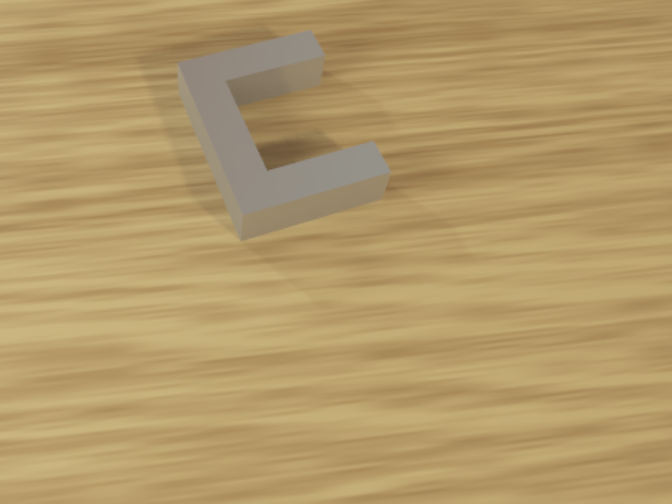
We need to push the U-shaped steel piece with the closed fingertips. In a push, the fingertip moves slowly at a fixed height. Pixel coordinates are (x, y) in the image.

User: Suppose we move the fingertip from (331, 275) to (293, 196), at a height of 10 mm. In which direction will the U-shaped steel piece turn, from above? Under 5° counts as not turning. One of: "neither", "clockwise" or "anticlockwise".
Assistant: neither
